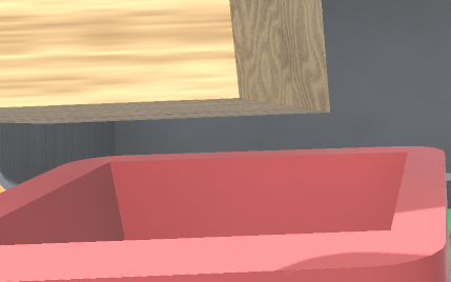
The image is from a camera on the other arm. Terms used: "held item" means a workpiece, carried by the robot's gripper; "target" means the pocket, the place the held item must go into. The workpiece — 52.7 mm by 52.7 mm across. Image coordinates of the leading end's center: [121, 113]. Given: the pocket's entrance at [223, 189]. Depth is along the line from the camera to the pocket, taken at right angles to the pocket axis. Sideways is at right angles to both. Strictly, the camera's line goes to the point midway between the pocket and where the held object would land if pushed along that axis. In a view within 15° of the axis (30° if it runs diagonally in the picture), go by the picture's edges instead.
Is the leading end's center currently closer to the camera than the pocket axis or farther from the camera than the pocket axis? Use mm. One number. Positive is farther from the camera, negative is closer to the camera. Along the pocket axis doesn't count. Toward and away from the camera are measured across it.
9
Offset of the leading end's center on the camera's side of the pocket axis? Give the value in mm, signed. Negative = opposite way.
-9
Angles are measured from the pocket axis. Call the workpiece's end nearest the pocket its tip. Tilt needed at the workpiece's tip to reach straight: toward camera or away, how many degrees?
Away, 9°
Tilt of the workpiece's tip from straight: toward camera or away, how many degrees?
Toward, 9°
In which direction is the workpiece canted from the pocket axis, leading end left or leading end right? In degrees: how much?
left, 3 degrees
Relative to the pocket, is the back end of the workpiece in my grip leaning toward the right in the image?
Yes
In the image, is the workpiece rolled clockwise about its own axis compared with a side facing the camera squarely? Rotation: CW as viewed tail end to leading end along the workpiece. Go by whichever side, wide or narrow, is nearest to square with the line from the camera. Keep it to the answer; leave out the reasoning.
yes
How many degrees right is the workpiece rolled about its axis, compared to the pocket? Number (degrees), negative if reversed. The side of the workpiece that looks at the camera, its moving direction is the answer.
-4
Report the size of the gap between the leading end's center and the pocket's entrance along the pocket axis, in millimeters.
11 mm
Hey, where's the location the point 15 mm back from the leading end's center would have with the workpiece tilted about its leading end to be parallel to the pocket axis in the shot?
[101, 8]
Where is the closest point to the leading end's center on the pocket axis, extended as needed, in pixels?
[212, 115]
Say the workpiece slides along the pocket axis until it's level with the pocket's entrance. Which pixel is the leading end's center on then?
[135, 186]
